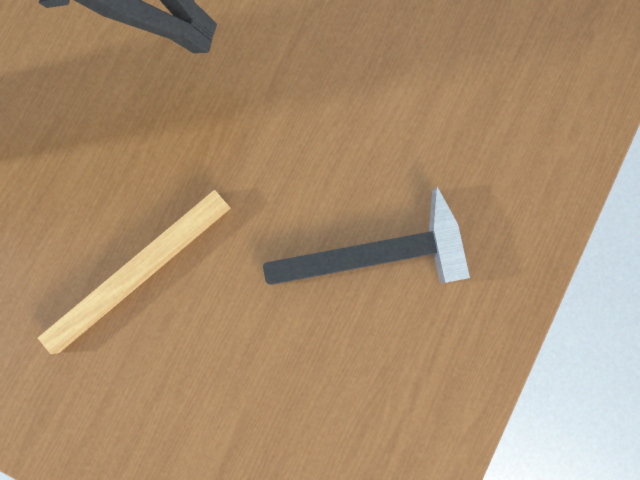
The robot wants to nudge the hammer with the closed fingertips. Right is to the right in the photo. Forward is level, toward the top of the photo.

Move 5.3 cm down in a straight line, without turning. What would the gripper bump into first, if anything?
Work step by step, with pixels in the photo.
Path of the gripper's tip: (204, 38) to (217, 68)
Height above the table: 9.5 cm to 4.3 cm
Nothing is in the way.
Answer: Nothing
